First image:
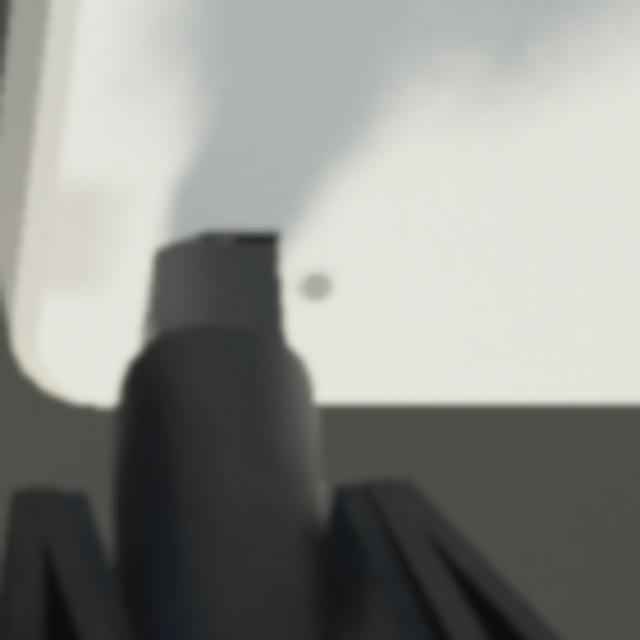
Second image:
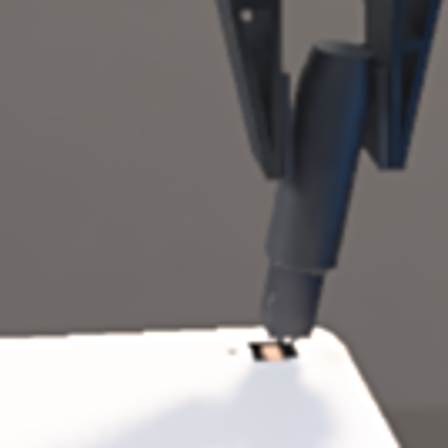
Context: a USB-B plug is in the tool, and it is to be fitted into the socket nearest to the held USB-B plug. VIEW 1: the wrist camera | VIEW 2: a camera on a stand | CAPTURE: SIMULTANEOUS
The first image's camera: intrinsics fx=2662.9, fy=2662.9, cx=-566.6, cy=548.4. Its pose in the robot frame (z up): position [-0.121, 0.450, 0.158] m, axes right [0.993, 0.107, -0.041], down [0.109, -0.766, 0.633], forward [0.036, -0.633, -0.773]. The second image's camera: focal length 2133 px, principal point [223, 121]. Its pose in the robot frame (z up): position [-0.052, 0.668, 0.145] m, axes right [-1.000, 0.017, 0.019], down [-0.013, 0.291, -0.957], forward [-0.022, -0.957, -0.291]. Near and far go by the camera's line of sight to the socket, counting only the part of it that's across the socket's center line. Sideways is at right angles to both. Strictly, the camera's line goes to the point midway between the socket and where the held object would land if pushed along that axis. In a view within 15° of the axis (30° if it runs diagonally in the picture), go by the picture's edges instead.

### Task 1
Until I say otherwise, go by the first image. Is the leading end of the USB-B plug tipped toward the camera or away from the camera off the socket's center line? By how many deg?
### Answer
away, 4 degrees

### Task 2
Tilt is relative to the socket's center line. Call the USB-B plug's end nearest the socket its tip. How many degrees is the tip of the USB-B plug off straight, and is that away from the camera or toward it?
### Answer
4°, away from the camera

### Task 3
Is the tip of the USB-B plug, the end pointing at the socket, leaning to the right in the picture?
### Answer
Yes

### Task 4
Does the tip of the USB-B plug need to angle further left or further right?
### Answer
Further left

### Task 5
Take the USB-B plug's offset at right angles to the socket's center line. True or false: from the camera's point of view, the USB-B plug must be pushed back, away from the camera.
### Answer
True

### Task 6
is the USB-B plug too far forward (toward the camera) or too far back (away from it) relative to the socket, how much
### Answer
too far forward, 3 mm

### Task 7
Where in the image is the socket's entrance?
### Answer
[209, 287]

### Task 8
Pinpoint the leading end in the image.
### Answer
[207, 292]

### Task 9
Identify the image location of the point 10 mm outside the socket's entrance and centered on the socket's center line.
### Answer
[240, 378]

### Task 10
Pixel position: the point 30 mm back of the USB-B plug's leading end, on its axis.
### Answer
[220, 597]

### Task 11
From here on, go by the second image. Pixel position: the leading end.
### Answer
[285, 331]

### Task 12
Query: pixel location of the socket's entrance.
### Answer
[273, 350]

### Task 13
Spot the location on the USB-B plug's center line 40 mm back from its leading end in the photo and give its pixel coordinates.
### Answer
[335, 86]

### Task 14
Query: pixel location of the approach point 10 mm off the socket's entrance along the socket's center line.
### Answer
[275, 290]

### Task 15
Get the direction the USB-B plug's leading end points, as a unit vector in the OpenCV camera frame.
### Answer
[-0.18, 0.94, 0.28]

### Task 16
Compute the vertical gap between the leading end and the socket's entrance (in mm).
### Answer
4 mm

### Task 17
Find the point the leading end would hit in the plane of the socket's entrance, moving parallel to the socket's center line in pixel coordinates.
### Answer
[284, 356]

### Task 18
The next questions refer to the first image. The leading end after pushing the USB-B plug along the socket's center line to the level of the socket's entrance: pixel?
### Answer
[194, 254]

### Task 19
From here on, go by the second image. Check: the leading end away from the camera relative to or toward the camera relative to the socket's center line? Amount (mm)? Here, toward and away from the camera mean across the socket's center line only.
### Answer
toward, 2 mm

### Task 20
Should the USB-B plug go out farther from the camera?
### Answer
Yes
